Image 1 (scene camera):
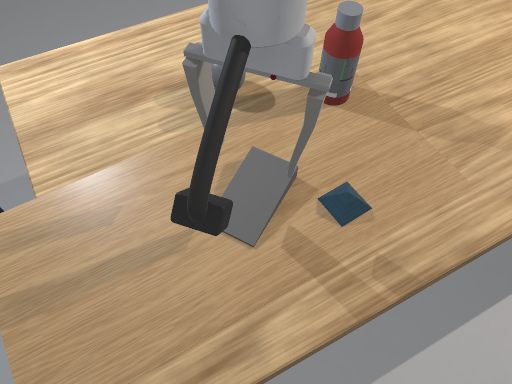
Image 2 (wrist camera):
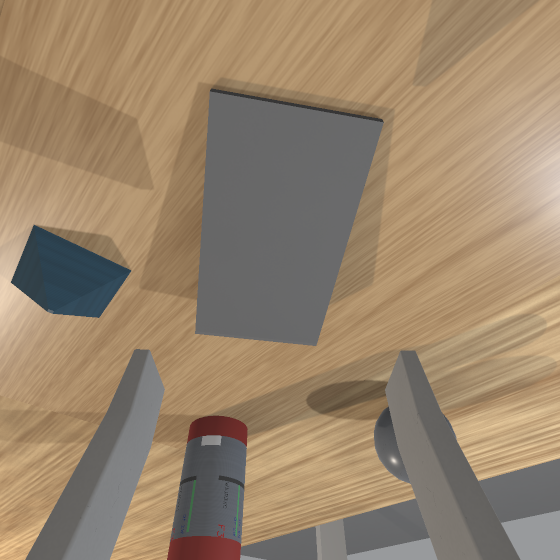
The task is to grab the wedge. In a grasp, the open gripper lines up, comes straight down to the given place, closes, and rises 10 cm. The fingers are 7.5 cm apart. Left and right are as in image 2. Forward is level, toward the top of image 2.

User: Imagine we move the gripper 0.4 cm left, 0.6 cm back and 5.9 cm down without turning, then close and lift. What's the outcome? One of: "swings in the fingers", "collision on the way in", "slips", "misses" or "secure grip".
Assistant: secure grip

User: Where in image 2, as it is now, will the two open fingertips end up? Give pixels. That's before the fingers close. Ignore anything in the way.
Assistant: (182, 262) and (352, 263)

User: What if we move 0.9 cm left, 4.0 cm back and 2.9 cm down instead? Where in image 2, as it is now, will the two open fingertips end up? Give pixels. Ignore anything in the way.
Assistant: (172, 363) and (339, 363)
